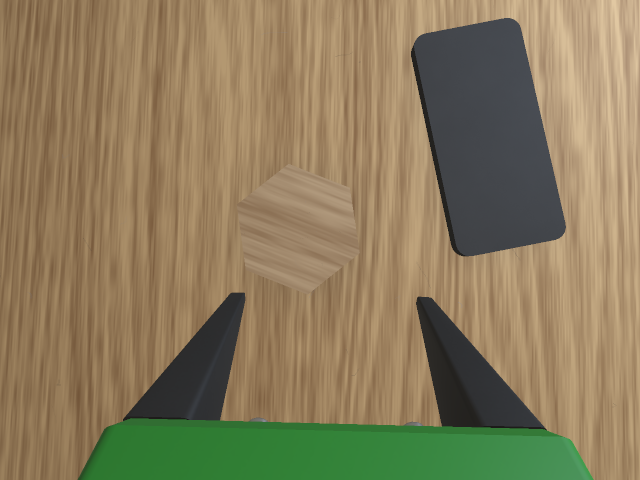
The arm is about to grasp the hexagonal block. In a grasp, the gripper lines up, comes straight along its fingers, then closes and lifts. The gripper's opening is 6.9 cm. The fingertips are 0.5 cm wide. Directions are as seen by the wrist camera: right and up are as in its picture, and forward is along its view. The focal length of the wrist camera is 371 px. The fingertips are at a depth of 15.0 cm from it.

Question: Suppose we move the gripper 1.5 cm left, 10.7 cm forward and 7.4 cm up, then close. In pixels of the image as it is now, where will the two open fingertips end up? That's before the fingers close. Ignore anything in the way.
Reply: (255, 165) and (354, 168)

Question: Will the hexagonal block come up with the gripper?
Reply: No.
